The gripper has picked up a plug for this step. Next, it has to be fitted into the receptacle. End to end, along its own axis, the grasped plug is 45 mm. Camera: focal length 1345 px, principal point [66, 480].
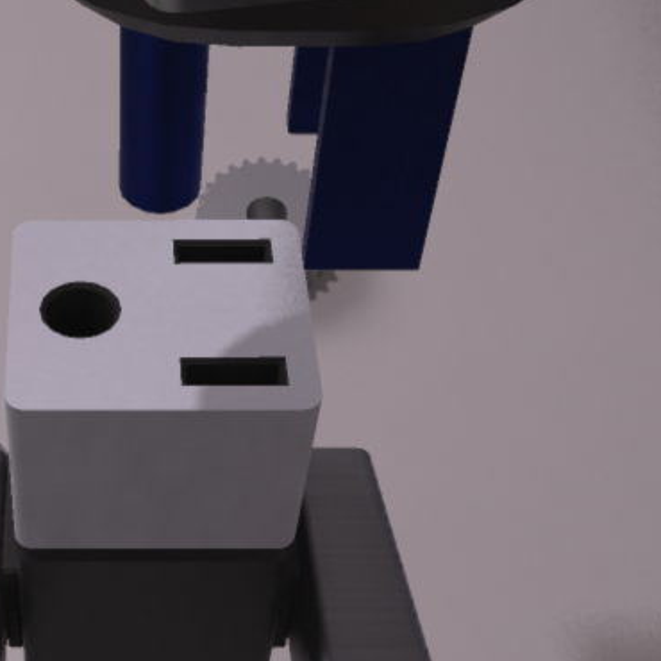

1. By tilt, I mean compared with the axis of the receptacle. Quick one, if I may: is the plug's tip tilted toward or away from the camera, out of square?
Toward

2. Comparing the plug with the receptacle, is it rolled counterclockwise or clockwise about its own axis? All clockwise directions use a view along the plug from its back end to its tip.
Clockwise

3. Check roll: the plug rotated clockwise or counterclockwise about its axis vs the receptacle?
Clockwise

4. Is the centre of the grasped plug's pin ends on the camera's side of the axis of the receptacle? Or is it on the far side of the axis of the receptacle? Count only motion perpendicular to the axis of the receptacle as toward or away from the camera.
Camera's side

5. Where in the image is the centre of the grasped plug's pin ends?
[259, 194]

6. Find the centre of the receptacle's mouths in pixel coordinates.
[159, 309]

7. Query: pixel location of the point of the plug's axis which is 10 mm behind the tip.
[275, 42]

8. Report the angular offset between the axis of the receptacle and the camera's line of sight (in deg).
46°

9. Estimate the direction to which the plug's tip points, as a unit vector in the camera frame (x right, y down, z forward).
[0.03, 0.65, 0.76]

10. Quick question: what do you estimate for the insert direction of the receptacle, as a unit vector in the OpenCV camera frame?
[0.01, 0.62, 0.78]

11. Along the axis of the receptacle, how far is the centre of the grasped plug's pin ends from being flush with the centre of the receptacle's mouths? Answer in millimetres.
19 mm

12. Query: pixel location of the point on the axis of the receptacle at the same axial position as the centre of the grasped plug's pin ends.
[170, 93]

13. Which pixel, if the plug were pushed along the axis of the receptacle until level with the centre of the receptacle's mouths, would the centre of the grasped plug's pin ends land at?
[233, 409]

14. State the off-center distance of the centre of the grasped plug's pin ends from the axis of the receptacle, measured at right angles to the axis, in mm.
11 mm
